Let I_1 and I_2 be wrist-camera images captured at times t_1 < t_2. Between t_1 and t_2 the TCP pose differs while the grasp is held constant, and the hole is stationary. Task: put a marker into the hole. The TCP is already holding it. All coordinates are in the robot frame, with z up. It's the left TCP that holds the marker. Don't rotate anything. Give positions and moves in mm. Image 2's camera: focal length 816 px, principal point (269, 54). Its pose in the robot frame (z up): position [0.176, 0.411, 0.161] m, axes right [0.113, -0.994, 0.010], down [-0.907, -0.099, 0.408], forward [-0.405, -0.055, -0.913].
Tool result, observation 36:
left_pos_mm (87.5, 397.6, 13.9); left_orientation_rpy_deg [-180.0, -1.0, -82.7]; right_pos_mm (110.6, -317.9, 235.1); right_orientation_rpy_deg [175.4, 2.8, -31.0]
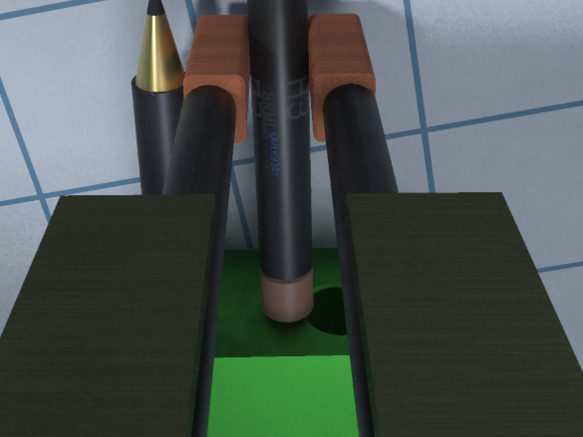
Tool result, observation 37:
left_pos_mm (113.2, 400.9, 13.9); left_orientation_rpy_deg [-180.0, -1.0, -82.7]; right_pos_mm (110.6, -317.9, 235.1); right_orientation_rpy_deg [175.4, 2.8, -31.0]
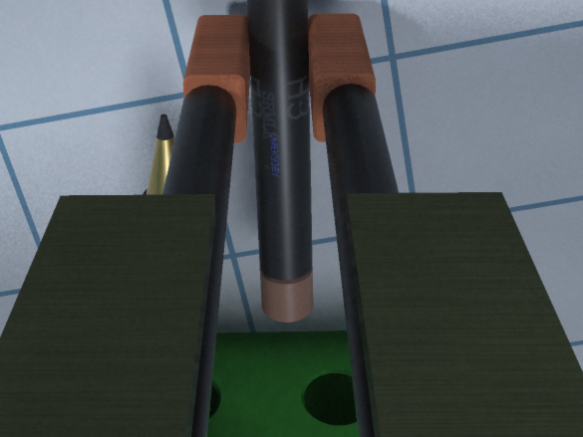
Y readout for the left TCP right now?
400.9
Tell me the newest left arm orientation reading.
[-180.0, -1.0, -82.7]
